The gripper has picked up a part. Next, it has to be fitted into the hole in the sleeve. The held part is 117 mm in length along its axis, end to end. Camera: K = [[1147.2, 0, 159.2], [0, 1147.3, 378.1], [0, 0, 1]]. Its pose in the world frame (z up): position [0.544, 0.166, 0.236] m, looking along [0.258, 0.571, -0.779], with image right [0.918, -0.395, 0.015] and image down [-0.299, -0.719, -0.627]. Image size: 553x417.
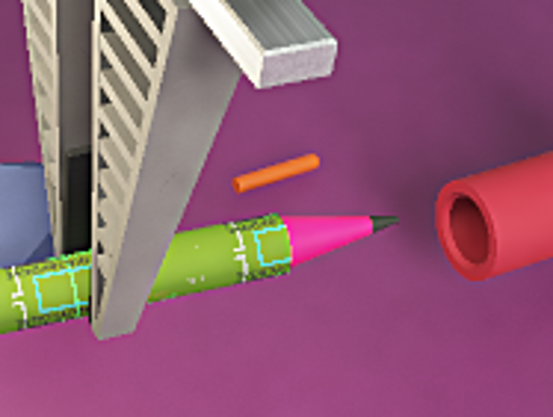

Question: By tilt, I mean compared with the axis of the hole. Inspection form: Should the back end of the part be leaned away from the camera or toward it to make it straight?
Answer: The back end should be leaned 5° toward the camera.
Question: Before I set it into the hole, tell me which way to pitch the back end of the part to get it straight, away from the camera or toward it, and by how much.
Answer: Toward the camera by 5°
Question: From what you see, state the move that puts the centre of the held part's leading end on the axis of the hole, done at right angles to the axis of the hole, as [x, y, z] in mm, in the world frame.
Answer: [0.0, 0.3, -13.0]
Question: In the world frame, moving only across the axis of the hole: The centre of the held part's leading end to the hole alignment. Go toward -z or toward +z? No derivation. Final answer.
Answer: -z
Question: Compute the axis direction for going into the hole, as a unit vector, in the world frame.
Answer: [1.00, 0.00, 0.00]
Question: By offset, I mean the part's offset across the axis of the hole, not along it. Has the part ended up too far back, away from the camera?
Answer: No
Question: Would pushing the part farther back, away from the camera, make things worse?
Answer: No
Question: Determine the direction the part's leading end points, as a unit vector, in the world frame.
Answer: [0.99, -0.12, 0.01]
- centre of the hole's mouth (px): (465, 231)
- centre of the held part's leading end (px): (397, 219)
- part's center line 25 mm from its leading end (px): (302, 238)
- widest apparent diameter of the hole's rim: 70 px
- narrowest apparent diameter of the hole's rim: 38 px
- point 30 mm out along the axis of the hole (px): (364, 263)
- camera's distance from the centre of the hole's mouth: 31.3 cm
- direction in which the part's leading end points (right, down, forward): [0.96, -0.22, 0.18]
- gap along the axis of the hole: 23 mm
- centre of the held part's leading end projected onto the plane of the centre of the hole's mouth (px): (477, 195)
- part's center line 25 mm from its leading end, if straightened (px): (307, 246)
